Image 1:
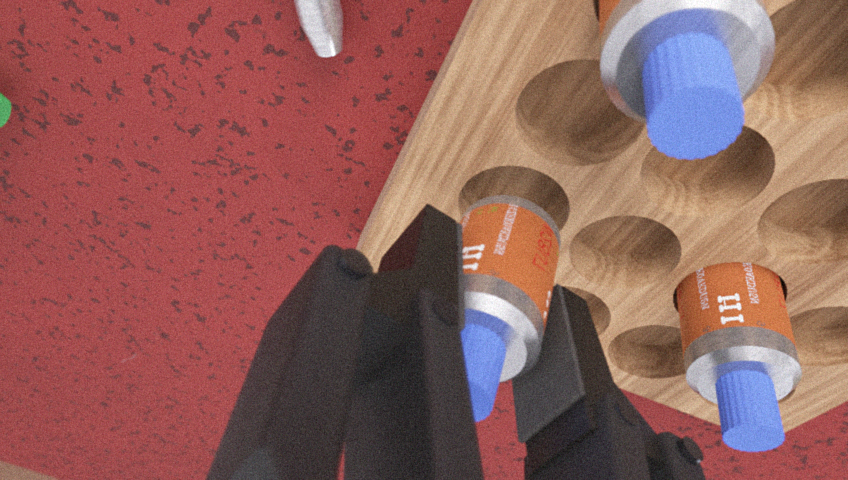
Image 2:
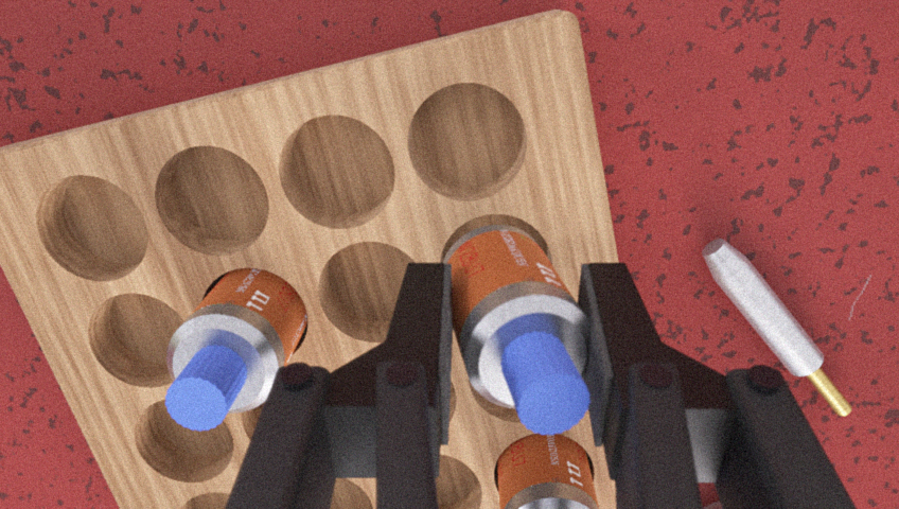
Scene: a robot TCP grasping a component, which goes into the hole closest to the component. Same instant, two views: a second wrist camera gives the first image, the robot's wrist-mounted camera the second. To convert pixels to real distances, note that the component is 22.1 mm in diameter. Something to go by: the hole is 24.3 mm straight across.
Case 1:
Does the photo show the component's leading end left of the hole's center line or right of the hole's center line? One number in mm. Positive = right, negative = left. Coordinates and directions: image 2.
-1

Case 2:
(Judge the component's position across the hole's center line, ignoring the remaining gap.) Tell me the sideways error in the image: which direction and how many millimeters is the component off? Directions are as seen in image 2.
Left, 1 mm

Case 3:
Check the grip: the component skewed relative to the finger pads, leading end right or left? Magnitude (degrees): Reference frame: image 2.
Left, 10°

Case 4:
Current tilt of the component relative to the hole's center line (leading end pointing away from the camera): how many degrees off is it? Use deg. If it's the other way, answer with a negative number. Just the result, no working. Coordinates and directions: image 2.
-5

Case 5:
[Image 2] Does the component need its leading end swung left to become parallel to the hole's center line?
No

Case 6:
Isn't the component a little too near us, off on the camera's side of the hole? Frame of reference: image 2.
Yes

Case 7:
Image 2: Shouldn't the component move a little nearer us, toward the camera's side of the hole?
No
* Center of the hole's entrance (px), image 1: x=513, y=208
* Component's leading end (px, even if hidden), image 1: x=509, y=233
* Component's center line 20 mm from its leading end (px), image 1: x=491, y=293
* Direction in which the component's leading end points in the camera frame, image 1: [0.28, -0.59, 0.76]
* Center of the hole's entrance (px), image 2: x=495, y=267
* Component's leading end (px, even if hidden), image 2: x=491, y=270
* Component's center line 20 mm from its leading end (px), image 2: x=513, y=317
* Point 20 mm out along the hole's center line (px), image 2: x=498, y=306
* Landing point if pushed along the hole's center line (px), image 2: x=490, y=260
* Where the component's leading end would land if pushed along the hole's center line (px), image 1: x=512, y=214

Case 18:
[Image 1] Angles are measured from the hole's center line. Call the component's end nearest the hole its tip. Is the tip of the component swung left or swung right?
It's swung right.

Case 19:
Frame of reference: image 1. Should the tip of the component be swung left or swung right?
It should be swung left.

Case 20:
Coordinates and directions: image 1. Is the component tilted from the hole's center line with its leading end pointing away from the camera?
Yes
